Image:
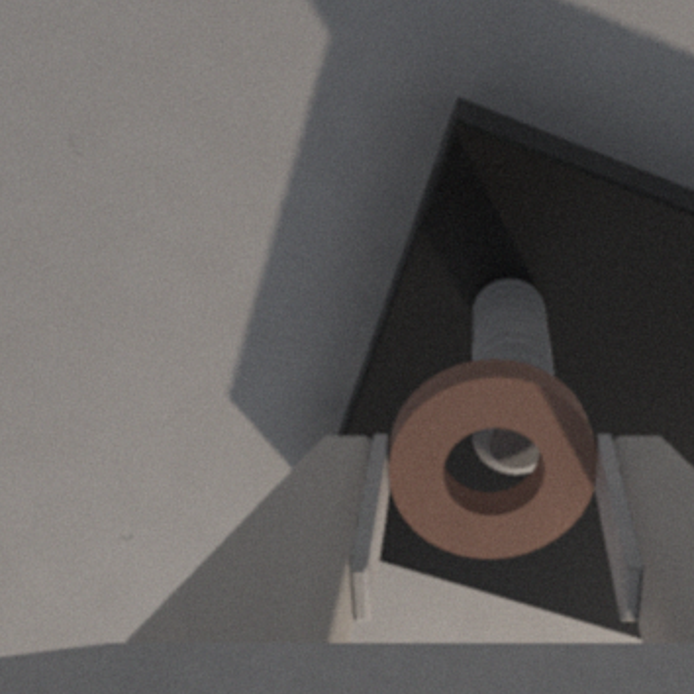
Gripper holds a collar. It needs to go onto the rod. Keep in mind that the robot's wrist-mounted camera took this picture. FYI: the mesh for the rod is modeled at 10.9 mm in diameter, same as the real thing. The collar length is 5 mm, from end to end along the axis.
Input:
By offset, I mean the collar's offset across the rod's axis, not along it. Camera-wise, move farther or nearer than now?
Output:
Farther

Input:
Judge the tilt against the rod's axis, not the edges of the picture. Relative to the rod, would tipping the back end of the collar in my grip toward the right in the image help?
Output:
No

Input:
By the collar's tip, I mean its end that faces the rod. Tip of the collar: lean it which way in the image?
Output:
Right

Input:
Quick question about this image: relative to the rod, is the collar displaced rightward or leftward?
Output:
It's displaced leftward.

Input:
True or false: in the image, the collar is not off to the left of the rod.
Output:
False
